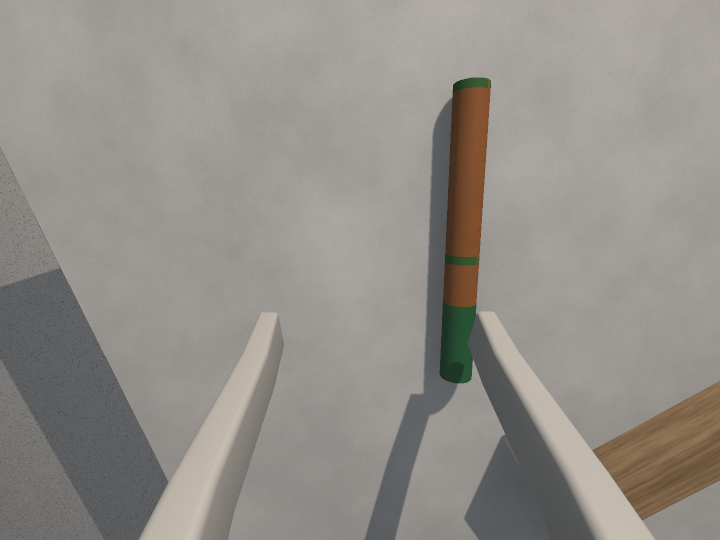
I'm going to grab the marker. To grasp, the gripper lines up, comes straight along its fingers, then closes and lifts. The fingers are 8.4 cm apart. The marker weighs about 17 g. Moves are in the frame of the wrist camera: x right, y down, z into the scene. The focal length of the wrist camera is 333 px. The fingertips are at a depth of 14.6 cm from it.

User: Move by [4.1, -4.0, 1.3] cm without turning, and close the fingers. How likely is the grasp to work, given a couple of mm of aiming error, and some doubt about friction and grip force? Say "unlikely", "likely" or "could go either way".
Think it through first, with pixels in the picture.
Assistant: Open fingertips: [373, 240] and [548, 240]
Their height above the table: 0.9 cm
Way in: clear.
The fingers overlap it by 1.2 cm from their tips.
Width at the pads: 1.5 cm
Once gripped, the pads press on it head-on.
Weight: about 17 g
Center of mass: [462, 243]
The pads can hold that.
Answer: likely

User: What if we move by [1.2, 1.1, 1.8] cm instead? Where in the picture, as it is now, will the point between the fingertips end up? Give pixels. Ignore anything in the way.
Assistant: [398, 346]

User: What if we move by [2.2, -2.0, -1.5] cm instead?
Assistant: [435, 286]
